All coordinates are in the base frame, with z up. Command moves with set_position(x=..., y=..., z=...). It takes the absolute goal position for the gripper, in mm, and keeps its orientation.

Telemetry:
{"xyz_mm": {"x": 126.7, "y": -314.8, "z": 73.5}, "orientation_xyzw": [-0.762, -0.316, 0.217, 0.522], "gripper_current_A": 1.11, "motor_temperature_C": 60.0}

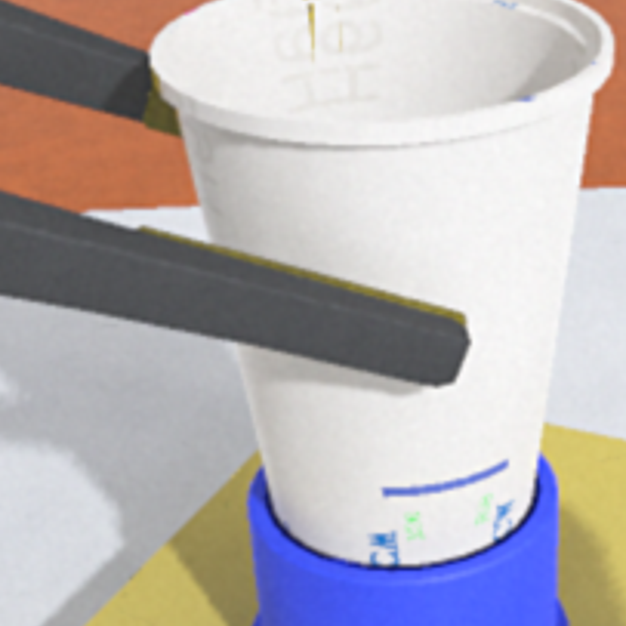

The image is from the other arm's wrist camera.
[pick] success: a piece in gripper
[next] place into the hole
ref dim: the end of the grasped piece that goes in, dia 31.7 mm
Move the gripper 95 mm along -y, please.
set_position(x=126.7, y=-409.8, z=73.5)
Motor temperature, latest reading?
60.0 C
